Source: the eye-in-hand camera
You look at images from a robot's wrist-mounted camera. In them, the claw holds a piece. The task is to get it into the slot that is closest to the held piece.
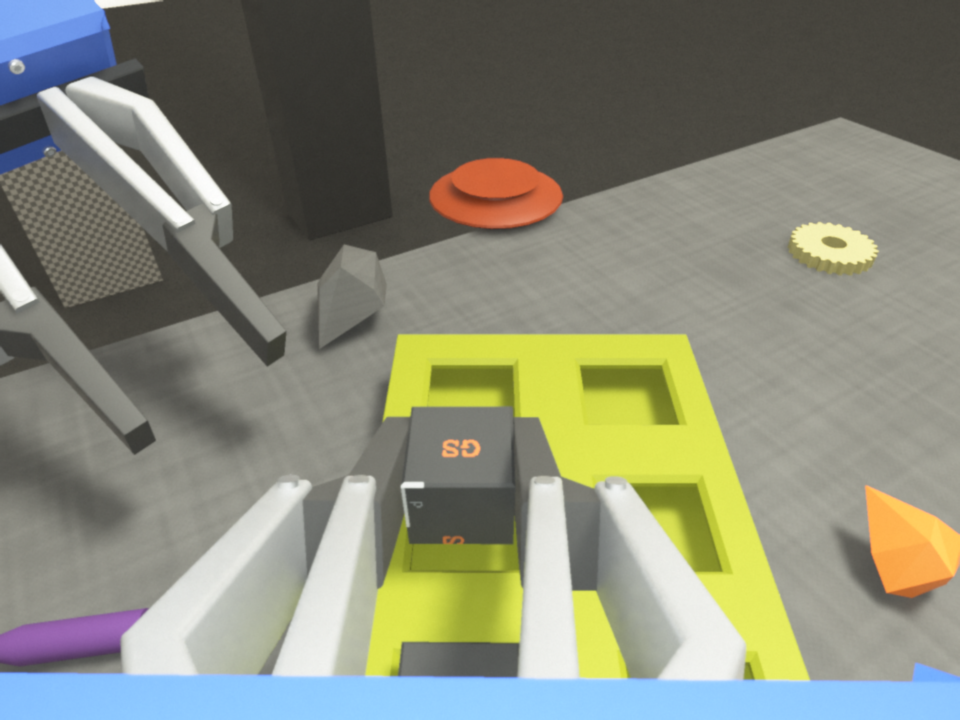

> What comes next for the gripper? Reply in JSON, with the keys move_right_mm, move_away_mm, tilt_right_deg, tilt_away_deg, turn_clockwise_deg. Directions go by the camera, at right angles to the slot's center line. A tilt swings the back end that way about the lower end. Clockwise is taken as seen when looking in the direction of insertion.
{"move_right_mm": 0.9, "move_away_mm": 0.6, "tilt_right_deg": 0, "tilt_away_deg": 0, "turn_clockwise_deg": 0}

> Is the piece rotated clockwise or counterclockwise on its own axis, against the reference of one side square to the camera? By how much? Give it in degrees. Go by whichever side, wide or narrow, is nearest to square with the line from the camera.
4.1 deg clockwise
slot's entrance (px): (466, 519)
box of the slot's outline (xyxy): [409, 478, 521, 567]
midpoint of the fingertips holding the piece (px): (462, 449)
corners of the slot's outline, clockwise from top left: (418, 478), (517, 478), (521, 567), (409, 566)
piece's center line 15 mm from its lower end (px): (461, 470)
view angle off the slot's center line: 35.6 deg
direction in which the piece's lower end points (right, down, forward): [0.01, 0.76, 0.65]
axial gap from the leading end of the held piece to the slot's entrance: 9.2 mm
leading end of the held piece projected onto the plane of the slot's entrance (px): (463, 521)
